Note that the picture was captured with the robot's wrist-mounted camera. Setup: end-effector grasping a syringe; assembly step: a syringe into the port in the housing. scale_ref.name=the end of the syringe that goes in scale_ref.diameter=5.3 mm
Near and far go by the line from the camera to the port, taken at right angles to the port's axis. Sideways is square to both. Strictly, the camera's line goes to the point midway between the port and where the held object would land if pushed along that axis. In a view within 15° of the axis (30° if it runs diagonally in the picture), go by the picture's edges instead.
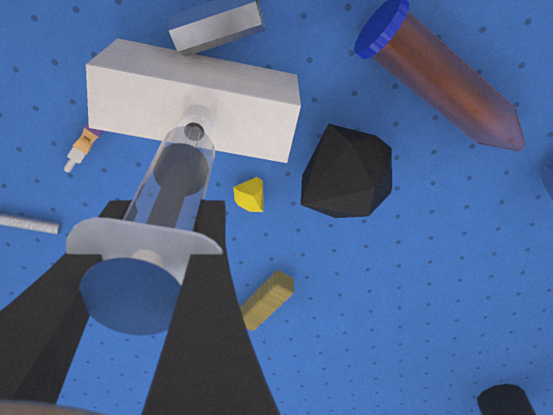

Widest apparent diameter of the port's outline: 21 px
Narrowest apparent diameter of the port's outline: 18 px
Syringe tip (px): (196, 130)
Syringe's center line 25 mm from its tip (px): (186, 157)
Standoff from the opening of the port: 2.1 mm
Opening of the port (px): (194, 131)
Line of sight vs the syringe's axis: 26°
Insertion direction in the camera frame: [0.00, -0.57, 0.82]
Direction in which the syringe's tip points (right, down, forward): [0.00, -0.56, 0.83]
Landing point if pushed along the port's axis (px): (196, 129)
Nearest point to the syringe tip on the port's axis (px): (193, 133)
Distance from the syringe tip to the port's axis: 1.8 mm
